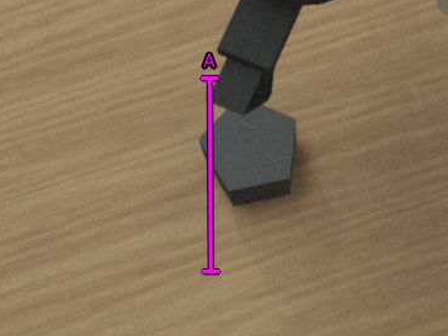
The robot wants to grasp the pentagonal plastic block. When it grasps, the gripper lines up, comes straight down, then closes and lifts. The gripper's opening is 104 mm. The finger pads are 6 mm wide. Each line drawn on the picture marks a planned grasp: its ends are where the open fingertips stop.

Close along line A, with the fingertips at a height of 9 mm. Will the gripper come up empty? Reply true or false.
true
